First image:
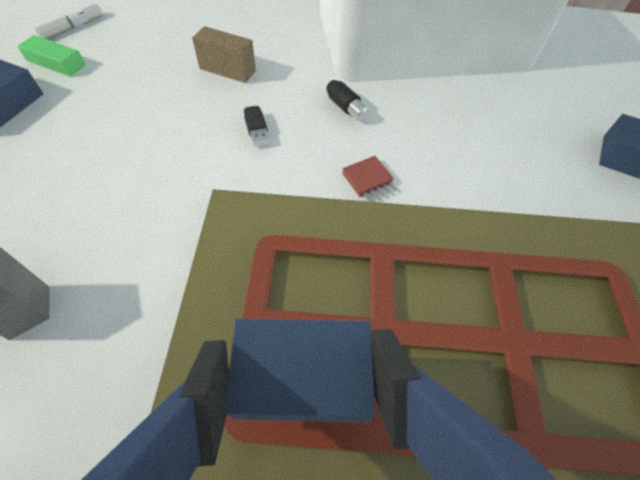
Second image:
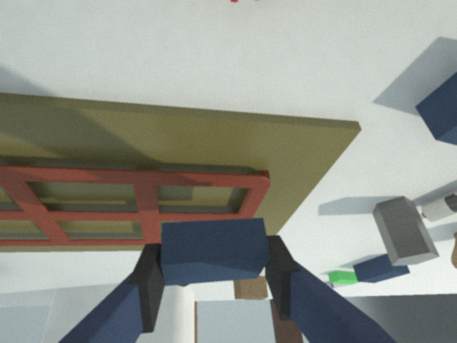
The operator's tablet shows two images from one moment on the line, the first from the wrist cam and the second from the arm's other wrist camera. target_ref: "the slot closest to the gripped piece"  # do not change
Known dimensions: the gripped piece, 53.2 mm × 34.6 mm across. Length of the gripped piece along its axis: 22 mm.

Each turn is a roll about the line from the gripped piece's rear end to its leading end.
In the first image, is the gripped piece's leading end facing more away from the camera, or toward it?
away

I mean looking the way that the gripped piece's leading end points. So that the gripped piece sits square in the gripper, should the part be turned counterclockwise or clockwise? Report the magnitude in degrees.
counterclockwise, 5°
